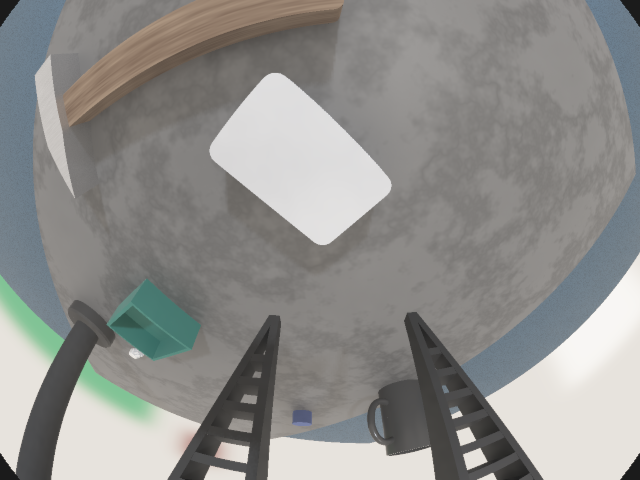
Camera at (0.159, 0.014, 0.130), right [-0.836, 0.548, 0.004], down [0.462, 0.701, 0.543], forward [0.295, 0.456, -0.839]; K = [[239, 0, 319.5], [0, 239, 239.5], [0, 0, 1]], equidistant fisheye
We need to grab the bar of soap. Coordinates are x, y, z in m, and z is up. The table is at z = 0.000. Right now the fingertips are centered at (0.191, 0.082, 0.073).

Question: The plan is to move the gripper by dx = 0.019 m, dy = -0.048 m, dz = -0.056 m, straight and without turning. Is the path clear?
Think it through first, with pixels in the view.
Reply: Path of the gripper's tip: (344, 320) to (255, 193)
Height above the table: 0.073 m to 0.017 m
After 0.069 m, a finger hits the bar of soap at (311, 197).
Answer: No
